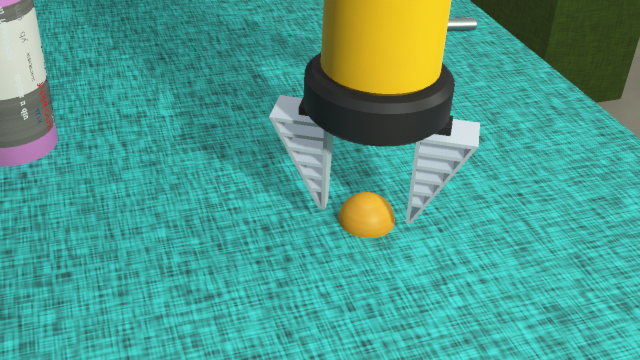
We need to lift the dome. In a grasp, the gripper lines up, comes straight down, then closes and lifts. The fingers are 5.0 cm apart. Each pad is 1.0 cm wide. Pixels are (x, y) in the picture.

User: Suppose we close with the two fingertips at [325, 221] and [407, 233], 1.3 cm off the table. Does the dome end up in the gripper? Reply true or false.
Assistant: false
